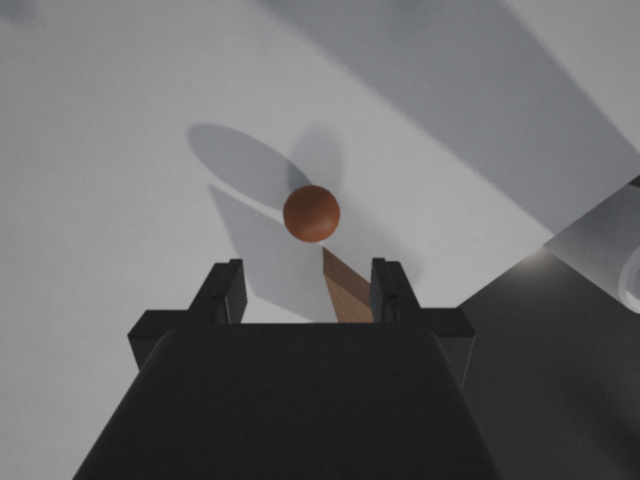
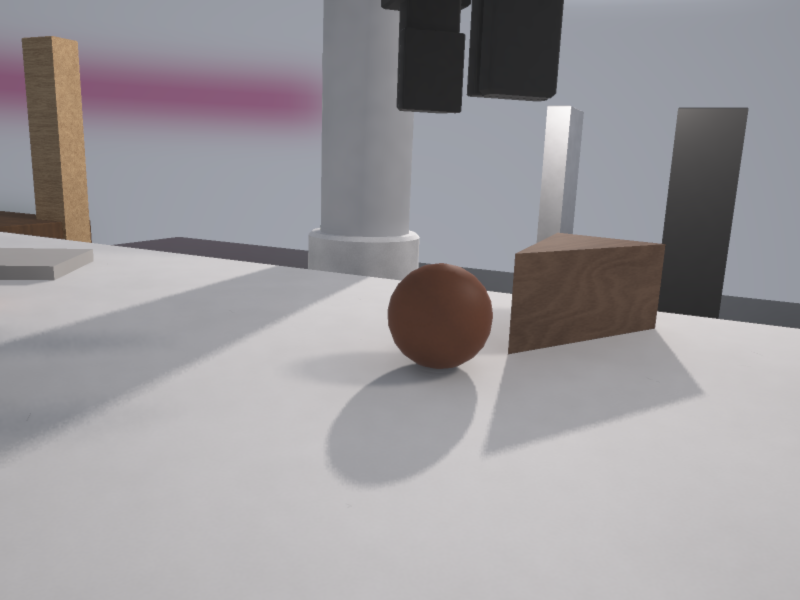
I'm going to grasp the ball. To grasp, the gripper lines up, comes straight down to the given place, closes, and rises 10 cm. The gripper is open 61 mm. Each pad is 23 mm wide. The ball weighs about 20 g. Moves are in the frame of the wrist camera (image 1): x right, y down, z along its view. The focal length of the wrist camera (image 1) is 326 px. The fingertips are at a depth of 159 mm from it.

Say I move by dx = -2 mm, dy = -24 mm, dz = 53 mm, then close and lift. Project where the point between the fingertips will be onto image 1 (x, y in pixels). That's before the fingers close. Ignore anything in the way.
(308, 233)

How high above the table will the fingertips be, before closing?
39 mm

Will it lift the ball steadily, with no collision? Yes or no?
No
